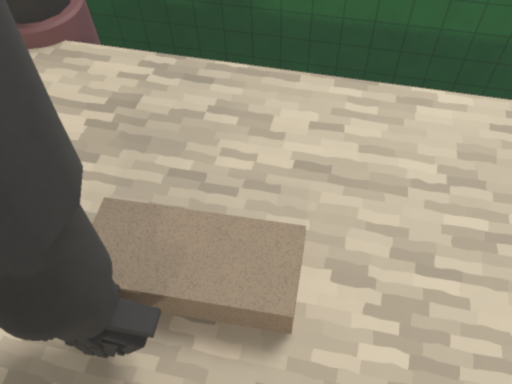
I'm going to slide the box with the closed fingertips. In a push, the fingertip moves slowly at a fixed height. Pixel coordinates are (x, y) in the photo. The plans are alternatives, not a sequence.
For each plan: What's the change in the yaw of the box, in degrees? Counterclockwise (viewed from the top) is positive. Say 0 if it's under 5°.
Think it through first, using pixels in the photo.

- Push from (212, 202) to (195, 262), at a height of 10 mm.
Center of mass: (193, 262)
The line of the push goes through the center of mass.
That leaves almost no lever to turn it.
Answer: 0

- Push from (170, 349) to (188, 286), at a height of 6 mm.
Center of mass: (193, 262)
Looking along the push, its line passes 1 mm left of the center of mass.
That leaves almost no lever to turn it.
Answer: 0

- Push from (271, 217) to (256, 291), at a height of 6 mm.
Center of mass: (193, 262)
Looking along the push, its line passes 42 mm left of the center of mass.
Pushing on the left turns it clockwise.
Answer: -34

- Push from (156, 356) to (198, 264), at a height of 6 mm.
Center of mass: (193, 262)
Looking along the push, its line passes 1 mm right of the center of mass.
That leaves almost no lever to turn it.
Answer: 0

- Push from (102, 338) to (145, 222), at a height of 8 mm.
Center of mass: (193, 262)
Looking along the push, its line passes 42 mm left of the center of mass.
Pushing on the left turns it clockwise.
Answer: -47

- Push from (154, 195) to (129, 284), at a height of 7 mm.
Center of mass: (193, 262)
Looking along the push, its line passes 39 mm right of the center of mass.
Pushing on the right turns it counterclockwise.
Answer: 40
